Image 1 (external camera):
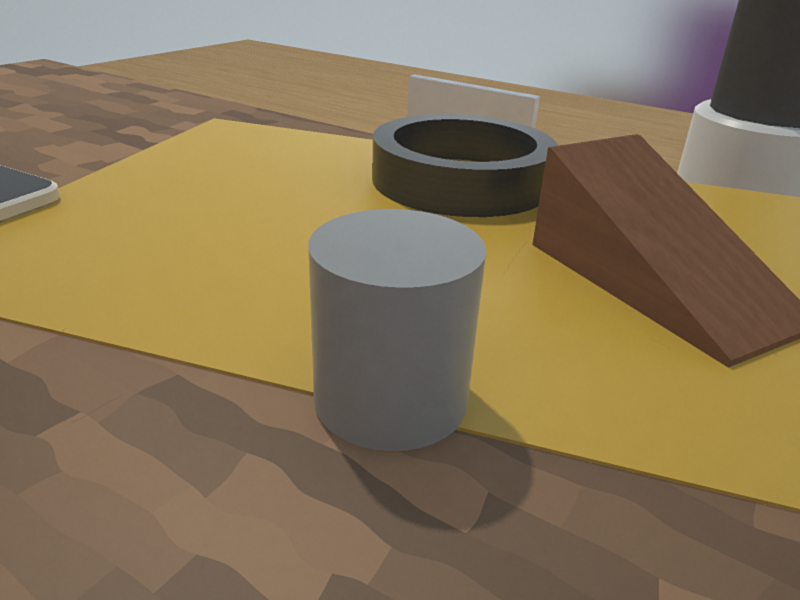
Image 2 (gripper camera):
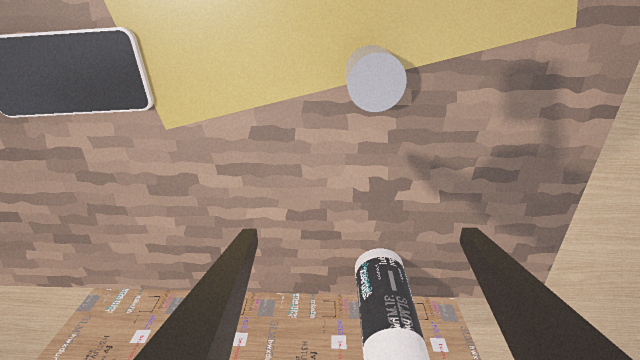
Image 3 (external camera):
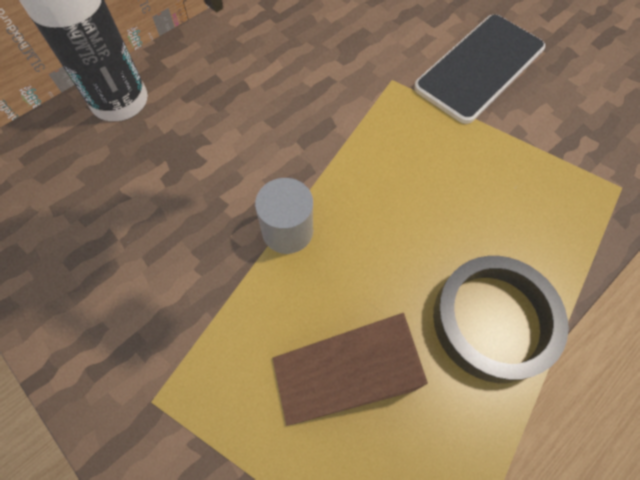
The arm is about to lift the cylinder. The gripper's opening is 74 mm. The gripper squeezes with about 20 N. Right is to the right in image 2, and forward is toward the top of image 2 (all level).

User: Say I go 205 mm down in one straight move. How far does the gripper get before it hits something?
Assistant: About 171 mm
